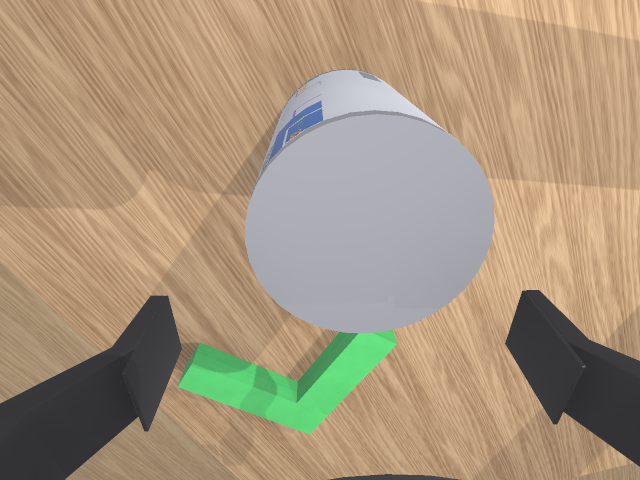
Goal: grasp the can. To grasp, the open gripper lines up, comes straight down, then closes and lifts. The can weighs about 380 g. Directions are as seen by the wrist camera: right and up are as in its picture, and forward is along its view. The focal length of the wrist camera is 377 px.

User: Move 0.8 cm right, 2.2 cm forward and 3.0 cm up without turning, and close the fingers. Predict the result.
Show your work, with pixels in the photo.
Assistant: Open fingertips: [223, 223] and [503, 219]
Their height above the table: 9.0 cm
Way in: clear.
The fingers overlap it by 2.0 cm from their tips.
Width at the pads: 7.3 cm
Once gripped, the pads press on it head-on.
Weight: about 380 g
Center of mass: [352, 177], 0.3 cm horizontally from the middle of where it's gripped
The pads can hold that.
Answer: It's held firmly, and lifts cleanly.

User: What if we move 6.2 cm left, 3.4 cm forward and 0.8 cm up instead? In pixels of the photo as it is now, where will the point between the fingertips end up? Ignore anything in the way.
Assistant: [175, 280]

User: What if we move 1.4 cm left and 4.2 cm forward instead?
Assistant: [302, 298]

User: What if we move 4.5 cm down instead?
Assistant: [344, 476]
